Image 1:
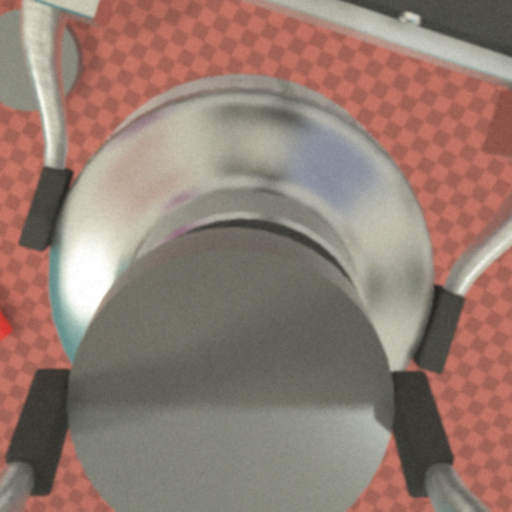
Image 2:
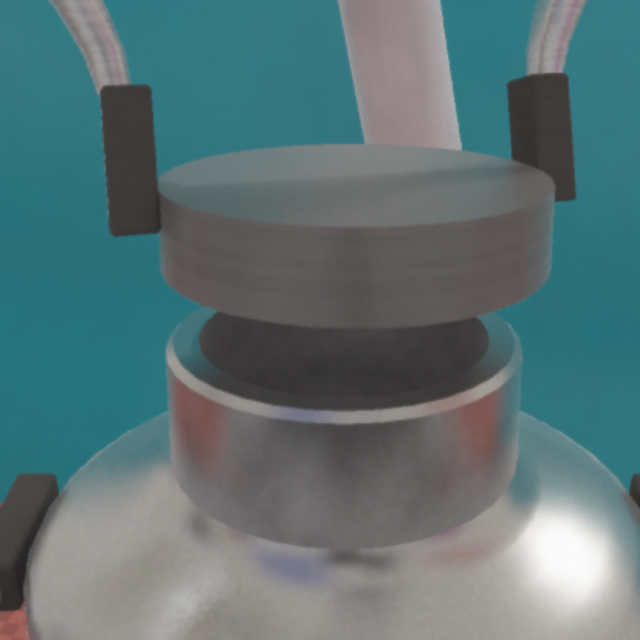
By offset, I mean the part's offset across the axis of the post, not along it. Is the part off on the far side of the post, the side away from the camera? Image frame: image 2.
Yes
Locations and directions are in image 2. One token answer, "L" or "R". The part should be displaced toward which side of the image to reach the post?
L
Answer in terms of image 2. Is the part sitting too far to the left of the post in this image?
No
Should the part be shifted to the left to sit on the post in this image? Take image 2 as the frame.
Yes
